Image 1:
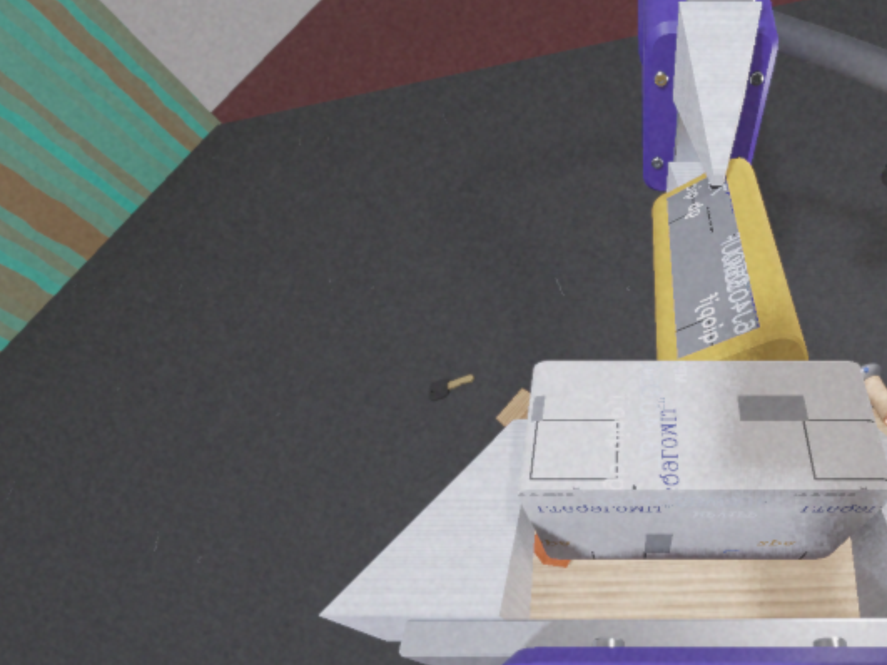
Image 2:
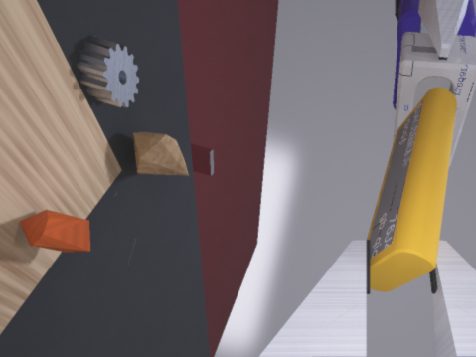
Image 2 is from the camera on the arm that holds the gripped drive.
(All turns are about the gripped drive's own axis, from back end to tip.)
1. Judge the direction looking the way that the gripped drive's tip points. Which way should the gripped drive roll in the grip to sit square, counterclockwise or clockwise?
Counterclockwise
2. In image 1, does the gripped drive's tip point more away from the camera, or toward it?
Toward
